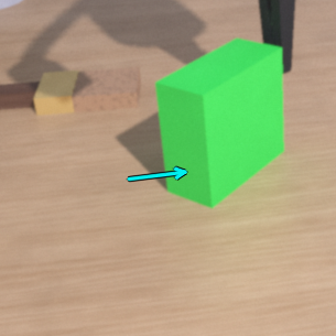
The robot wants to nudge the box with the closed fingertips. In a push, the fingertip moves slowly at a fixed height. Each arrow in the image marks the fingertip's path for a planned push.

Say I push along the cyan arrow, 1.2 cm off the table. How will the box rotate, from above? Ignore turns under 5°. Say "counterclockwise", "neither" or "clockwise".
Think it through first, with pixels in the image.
The push goes from (129, 179) to (184, 172).
In the image, it goes mostly right.
The center of mass is at (224, 119). Projected to the push's height, it's at (227, 153).
The push's line passes below the center of mass.
Pushing right, below the center of mass, turns it counterclockwise.
Answer: counterclockwise
